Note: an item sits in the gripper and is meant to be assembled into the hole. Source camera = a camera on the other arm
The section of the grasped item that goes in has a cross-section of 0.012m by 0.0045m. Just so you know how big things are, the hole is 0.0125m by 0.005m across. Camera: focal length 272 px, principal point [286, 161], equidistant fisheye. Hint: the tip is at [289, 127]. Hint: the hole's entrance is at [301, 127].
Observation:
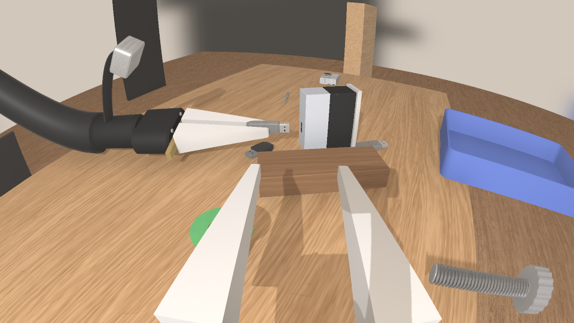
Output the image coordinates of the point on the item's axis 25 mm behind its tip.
[268, 127]

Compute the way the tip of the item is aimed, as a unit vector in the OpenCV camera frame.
[1.00, 0.01, -0.02]

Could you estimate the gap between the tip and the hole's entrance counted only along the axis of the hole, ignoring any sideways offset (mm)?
15 mm

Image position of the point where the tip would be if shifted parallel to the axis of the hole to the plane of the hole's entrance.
[301, 126]

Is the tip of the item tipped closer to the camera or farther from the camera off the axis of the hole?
closer

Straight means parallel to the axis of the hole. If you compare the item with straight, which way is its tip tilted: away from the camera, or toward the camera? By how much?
Toward the camera, 13 degrees

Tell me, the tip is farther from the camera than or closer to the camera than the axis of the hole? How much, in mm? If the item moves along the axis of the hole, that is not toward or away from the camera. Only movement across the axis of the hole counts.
Unclear from this view: probably between 12 mm closer and 8 mm farther. A closer look or another angle would help.

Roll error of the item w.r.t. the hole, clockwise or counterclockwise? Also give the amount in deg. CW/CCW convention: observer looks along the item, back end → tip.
Unclear from this view: probably between 24° clockwise and 23° counterclockwise. A closer look or another angle would help.
